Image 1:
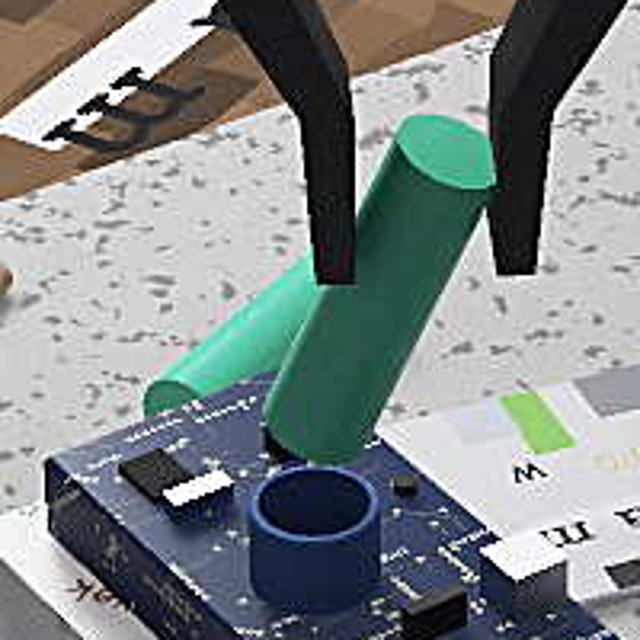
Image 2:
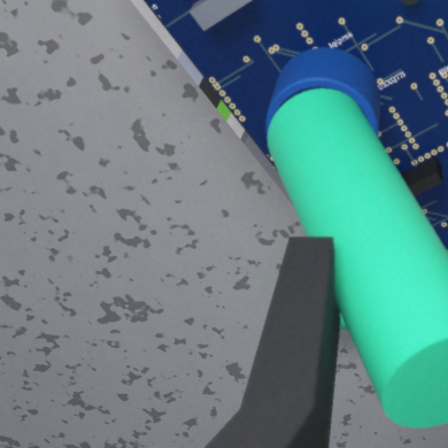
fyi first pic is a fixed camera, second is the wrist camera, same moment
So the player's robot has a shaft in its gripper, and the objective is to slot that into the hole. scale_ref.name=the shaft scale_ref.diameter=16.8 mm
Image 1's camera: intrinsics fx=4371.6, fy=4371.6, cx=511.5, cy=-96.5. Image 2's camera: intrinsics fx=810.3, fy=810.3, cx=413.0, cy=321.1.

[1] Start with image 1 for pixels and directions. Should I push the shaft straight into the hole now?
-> Not yet. Tilt the shaft's tail end 21.2 degrees left and 5.4 degrees away from the camera, pivoting on its tip. Move the shaft 5.1 mm toward the camera. Then guide it straight in.
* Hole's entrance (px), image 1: [314, 502]
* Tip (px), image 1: [314, 426]
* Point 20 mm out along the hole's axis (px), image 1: [312, 395]
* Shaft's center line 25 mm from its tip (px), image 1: [372, 307]
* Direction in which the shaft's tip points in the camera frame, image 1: [-0.38, 0.78, 0.51]
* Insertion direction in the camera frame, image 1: [-0.01, 0.88, 0.48]
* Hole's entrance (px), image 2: [321, 132]
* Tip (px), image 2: [317, 134]
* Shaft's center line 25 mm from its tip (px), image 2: [364, 225]
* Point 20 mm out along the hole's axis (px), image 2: [311, 190]
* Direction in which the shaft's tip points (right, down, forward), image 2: [-0.36, -0.68, 0.64]
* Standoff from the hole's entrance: 10.7 mm
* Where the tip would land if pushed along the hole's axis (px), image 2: [322, 106]
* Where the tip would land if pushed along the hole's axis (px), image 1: [314, 482]
